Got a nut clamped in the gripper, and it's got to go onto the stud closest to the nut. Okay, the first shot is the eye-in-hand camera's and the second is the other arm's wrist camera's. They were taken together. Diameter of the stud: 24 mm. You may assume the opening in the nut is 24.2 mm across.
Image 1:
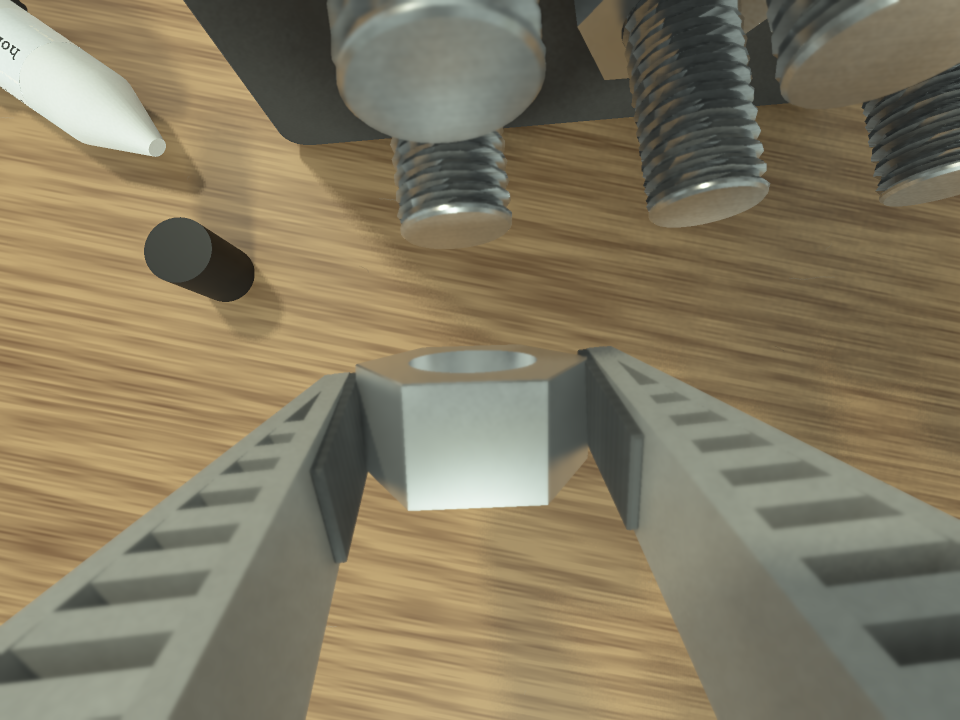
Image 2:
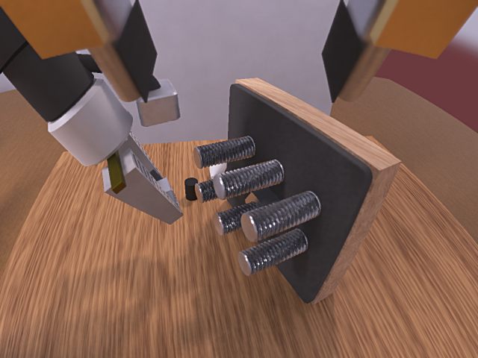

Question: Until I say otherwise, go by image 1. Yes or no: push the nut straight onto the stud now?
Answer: No. Tilt the nut's rear end 4.0° right and 14.6° to the near side, pivoting on its leading end. Move the nut 0.5 mm left and 5.9 mm to the far side. Then slide it straight on.
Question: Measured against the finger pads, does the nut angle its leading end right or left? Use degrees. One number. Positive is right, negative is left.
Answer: +4.0
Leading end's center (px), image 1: (472, 360)
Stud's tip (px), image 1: (457, 232)
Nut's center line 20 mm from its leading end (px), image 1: (475, 460)
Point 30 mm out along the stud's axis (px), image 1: (471, 376)
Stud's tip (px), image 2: (198, 193)
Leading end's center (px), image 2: (174, 196)
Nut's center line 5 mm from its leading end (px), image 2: (170, 197)
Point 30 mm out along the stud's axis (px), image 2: (172, 200)
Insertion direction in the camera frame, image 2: [0.88, -0.24, 0.41]
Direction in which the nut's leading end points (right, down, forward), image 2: [0.90, -0.39, 0.20]
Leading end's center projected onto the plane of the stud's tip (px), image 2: (198, 189)
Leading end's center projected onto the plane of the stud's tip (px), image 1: (458, 221)
